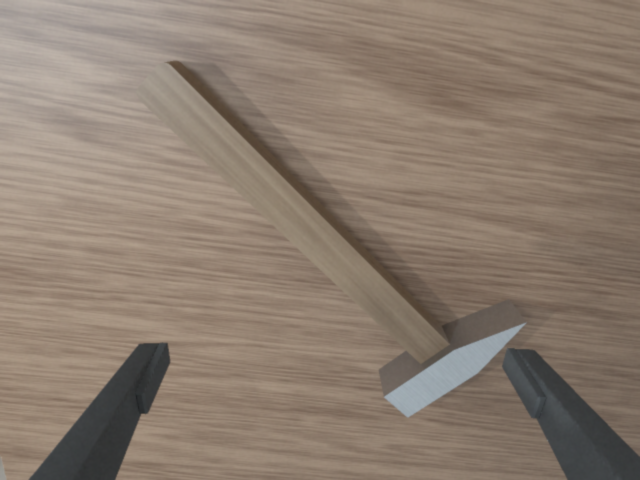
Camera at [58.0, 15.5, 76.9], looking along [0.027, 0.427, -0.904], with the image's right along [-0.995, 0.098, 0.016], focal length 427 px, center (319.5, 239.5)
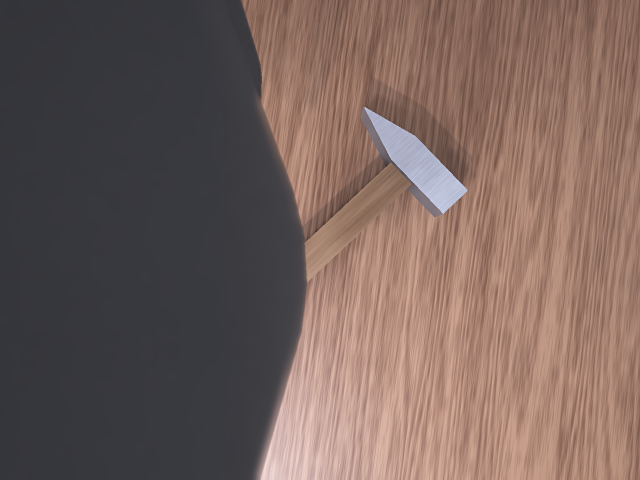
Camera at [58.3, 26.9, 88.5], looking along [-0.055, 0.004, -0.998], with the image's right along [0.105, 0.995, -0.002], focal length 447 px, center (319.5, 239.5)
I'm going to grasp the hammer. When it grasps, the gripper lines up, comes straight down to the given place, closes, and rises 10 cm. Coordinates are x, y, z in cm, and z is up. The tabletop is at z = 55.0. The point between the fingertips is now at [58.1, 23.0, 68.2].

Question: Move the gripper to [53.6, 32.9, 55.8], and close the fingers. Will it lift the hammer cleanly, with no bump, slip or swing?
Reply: No.
